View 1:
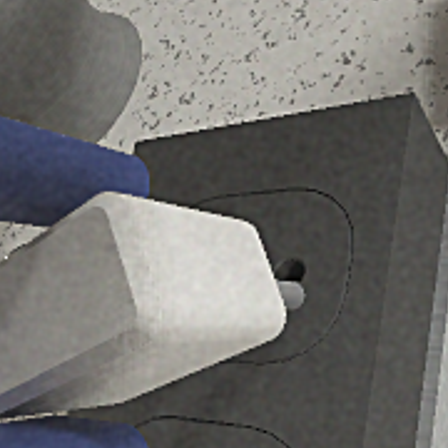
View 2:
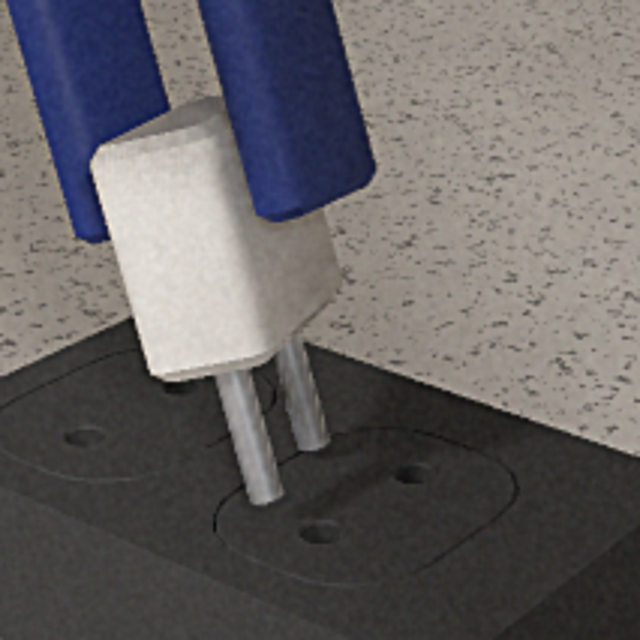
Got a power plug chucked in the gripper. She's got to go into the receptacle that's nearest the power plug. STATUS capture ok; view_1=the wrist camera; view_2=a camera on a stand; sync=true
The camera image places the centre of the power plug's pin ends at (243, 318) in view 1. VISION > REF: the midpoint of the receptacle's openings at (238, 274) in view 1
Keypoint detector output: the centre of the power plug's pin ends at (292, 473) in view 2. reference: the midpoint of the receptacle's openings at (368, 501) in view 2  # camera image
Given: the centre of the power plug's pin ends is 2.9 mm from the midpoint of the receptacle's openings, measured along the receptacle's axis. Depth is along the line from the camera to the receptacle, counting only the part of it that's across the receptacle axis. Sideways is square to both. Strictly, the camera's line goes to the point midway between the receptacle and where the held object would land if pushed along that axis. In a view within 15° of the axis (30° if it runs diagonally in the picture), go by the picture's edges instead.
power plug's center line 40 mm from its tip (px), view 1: (79, 317)
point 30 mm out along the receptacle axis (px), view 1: (140, 196)
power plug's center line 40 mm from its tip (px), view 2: (210, 181)
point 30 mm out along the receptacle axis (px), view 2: (368, 291)
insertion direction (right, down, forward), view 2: [-0.03, 0.94, 0.35]
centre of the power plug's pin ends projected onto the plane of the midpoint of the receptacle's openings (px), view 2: (293, 493)
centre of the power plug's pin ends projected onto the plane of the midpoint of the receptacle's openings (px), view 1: (251, 324)
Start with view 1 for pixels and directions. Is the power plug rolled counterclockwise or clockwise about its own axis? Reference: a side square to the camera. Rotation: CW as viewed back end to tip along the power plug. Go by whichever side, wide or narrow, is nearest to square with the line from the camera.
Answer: counterclockwise
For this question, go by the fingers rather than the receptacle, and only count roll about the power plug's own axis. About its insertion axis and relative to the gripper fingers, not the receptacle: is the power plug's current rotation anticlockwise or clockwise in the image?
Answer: anticlockwise
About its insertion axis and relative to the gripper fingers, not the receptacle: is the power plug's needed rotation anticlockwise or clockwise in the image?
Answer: clockwise
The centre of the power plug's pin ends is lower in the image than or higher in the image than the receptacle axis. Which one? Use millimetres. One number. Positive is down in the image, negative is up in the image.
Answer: 5.5
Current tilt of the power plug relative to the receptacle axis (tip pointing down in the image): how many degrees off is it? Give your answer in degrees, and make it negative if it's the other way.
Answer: -16.0
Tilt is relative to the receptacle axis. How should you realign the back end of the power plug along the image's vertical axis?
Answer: Tilt it up
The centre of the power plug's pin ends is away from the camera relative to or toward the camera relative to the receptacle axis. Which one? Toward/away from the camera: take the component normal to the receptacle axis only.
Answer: toward
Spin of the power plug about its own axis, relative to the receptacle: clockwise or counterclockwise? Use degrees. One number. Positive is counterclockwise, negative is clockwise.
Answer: 23.1
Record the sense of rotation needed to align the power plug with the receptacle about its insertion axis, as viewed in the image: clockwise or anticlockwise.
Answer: clockwise
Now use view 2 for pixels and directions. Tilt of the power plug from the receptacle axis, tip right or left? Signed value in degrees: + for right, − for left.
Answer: 14.3
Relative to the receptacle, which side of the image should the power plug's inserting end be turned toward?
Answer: Left
